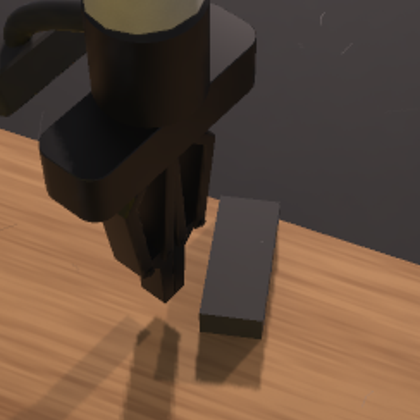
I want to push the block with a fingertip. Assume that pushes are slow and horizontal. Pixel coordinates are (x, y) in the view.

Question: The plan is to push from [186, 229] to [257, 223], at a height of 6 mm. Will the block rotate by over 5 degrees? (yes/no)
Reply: yes
